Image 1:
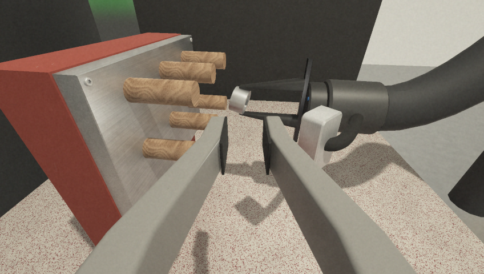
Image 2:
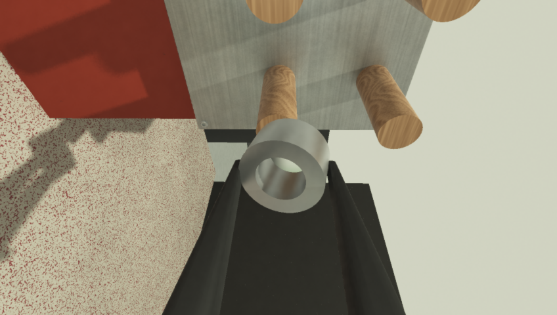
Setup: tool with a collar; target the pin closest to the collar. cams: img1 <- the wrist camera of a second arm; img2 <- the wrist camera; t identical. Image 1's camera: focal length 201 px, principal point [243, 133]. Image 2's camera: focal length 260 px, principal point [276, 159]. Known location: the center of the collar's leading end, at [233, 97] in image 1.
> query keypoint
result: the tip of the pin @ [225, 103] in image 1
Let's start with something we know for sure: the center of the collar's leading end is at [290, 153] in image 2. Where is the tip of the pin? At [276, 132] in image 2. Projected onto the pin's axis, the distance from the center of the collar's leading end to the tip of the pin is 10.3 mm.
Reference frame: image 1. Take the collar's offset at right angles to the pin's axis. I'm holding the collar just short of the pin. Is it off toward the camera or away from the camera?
It's off away from the camera.
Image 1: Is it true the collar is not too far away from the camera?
No
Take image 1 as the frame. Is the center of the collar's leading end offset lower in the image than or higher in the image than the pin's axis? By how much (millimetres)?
8.0 mm higher
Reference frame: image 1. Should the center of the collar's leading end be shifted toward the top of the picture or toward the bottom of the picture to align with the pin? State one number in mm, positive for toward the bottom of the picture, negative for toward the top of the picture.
8.0
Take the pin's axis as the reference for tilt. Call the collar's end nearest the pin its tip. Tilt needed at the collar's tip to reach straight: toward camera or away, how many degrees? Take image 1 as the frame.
Toward, 4°
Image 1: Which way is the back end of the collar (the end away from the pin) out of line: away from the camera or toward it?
Toward it
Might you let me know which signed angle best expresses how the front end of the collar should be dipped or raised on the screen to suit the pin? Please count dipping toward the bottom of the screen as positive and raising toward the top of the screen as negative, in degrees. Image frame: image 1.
+16°
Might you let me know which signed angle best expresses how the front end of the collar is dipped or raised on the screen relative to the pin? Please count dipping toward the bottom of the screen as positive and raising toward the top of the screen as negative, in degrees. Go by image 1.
-16°
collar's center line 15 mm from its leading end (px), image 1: [243, 101]
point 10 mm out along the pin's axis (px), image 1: [232, 103]
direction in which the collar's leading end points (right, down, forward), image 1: [-0.93, -0.35, 0.11]
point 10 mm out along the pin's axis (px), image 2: [276, 145]
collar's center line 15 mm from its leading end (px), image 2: [283, 172]
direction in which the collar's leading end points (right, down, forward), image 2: [0.26, -0.53, 0.81]
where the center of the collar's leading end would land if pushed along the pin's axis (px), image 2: [290, 139]
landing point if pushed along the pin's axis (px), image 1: [226, 97]
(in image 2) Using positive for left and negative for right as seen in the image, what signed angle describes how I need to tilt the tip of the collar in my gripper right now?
13°
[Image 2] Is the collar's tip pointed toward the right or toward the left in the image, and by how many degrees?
Toward the right, 13°
